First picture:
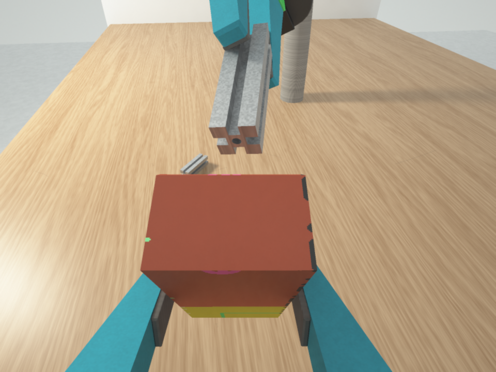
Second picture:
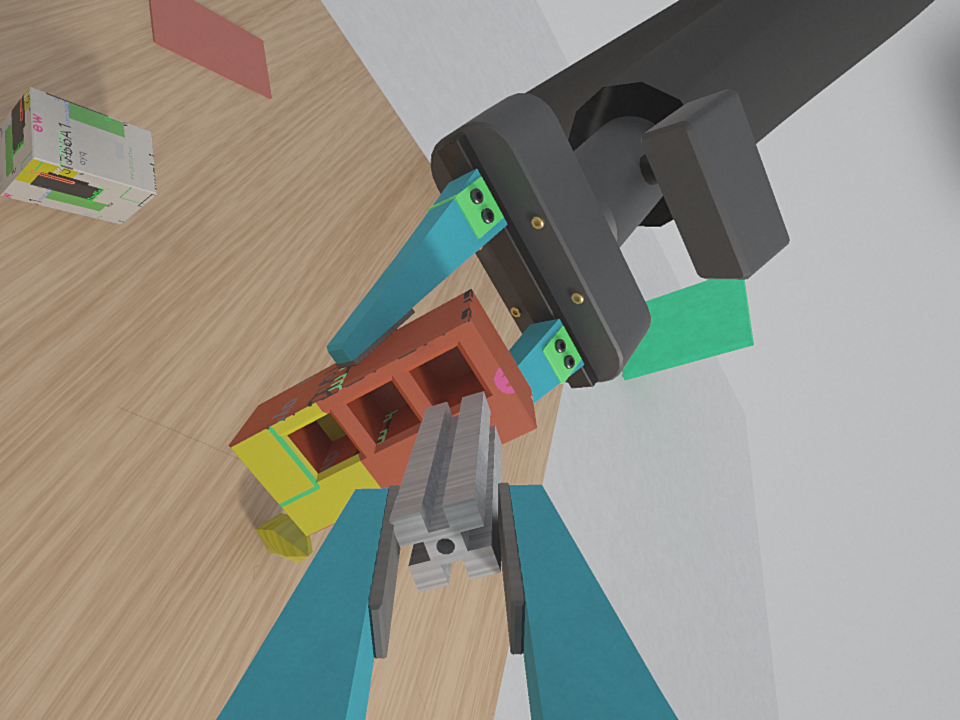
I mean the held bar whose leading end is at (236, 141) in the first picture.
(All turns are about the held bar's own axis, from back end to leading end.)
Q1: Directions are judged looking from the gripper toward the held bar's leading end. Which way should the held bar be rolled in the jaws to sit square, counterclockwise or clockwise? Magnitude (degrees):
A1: 17° clockwise

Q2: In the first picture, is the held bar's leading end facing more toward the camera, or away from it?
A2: toward
